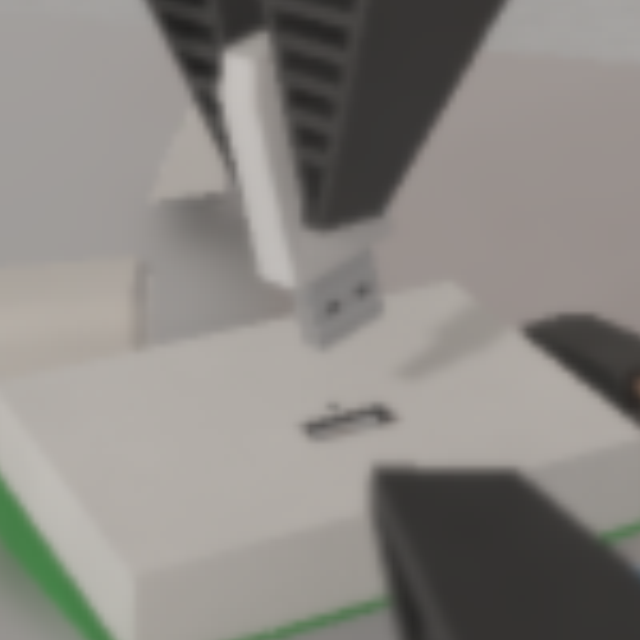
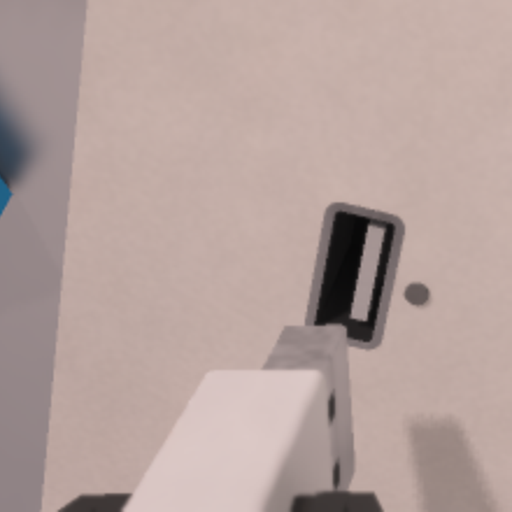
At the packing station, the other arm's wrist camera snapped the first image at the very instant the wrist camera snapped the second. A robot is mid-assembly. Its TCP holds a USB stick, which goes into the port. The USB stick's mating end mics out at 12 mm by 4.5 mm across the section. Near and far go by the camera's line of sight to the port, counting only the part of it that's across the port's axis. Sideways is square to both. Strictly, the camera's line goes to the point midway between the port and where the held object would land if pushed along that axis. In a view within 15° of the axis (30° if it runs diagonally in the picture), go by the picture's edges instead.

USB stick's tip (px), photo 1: x=344, y=329
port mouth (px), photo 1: x=348, y=422
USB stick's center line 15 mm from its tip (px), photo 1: x=324, y=236
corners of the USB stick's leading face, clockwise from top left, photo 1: x=302, y=345, x=365, y=306, x=386, y=314, x=322, y=354
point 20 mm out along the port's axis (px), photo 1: x=348, y=293
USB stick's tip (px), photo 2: x=320, y=398
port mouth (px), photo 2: x=354, y=277
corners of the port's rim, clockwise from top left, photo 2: x=335, y=209, x=396, y=223, x=371, y=343, x=313, y=329
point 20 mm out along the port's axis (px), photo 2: x=280, y=454
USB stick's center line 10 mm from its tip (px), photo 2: x=285, y=478
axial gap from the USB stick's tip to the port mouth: 14.0 mm
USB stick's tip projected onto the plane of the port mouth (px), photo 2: x=367, y=280
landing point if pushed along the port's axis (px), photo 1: x=345, y=419
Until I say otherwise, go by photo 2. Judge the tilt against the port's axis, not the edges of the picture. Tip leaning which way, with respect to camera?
Away from the camera.
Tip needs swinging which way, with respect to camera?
Toward the camera.
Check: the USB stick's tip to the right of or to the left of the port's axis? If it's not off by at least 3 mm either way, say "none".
none
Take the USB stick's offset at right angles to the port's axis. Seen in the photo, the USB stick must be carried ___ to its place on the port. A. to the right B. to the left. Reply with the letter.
B
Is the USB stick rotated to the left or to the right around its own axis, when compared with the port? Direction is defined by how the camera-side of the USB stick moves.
left
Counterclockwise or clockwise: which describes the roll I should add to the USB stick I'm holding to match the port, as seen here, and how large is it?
Clockwise, 15°.
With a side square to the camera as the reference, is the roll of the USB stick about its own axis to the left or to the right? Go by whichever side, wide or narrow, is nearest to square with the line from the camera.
left
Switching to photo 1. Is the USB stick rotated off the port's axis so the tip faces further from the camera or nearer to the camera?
further
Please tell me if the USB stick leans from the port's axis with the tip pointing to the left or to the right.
right
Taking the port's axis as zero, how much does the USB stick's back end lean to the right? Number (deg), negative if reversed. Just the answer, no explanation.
-10
